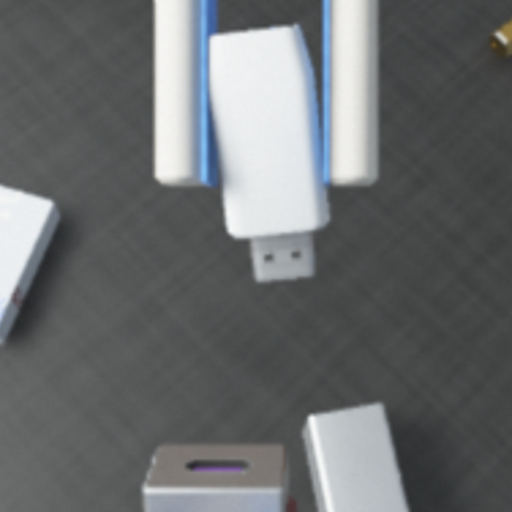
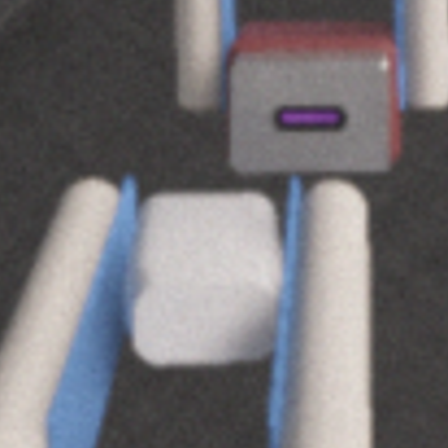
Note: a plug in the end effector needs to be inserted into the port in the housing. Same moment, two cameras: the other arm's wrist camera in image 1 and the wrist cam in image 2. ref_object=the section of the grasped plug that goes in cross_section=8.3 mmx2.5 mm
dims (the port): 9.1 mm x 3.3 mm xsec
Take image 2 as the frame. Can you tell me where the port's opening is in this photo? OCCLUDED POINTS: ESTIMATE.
x=309, y=118
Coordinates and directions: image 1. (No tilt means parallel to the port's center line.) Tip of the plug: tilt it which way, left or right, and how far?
6° to the left
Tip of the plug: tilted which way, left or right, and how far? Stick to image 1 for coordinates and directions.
6° to the right
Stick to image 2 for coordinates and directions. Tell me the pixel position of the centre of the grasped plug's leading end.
x=205, y=211
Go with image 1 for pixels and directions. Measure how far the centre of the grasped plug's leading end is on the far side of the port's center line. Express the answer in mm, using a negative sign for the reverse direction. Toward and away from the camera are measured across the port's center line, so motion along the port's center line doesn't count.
2.8
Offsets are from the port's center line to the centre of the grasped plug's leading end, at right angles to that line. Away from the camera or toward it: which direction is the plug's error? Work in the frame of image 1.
Away from the camera.
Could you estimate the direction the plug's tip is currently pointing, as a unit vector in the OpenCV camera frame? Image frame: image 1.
[0.11, 0.95, 0.28]
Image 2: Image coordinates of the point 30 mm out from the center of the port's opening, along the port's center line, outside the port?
x=299, y=184
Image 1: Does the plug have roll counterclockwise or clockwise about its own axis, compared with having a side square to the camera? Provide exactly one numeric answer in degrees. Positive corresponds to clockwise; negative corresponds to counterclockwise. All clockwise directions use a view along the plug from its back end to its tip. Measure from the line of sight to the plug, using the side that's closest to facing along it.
4
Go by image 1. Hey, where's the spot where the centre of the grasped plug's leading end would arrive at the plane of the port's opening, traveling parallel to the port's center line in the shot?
x=287, y=453
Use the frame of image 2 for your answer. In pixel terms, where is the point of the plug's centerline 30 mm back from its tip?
x=206, y=313
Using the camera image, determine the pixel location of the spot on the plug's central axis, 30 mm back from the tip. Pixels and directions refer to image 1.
x=257, y=50
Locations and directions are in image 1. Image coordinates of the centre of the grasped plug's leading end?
x=286, y=277
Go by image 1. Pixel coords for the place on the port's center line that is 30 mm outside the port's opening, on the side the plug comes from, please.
x=210, y=258
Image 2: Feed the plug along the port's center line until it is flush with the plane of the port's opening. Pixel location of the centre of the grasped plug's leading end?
x=229, y=149
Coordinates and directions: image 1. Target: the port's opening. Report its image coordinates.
x=217, y=465
